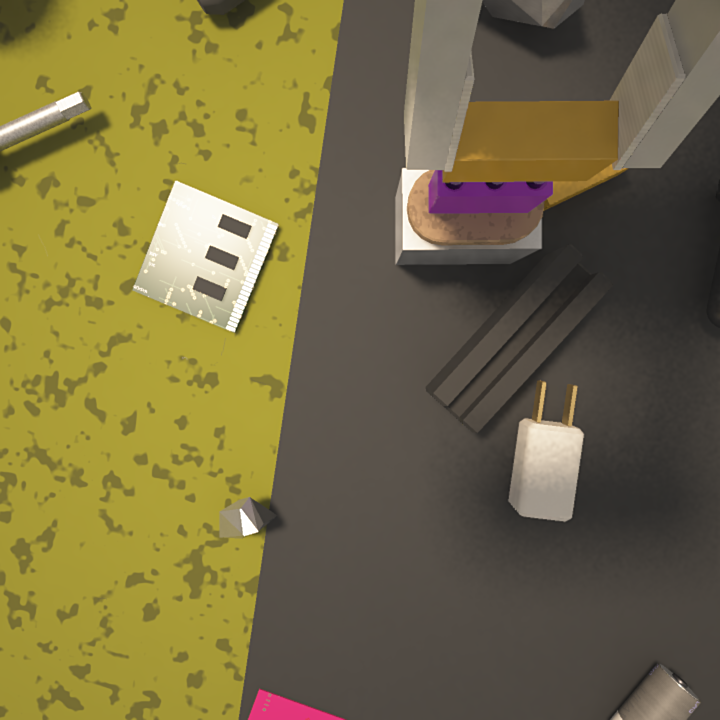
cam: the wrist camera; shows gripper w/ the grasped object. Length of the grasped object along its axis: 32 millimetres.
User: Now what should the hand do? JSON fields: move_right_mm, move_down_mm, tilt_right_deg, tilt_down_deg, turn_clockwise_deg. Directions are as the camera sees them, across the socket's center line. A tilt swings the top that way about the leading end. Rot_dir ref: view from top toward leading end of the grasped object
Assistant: {"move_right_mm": 0.3, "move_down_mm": -0.3, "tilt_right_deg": 0, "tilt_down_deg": 0, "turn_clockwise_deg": 0}
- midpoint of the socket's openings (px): (495,178)
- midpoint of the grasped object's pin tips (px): (497,176)
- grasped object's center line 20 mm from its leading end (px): (519,149)
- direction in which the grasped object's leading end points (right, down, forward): [0.00, -0.05, 1.00]
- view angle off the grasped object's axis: 23°
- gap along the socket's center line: 3.4 mm
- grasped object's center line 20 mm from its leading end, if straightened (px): (519,149)
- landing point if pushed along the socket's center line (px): (494,179)
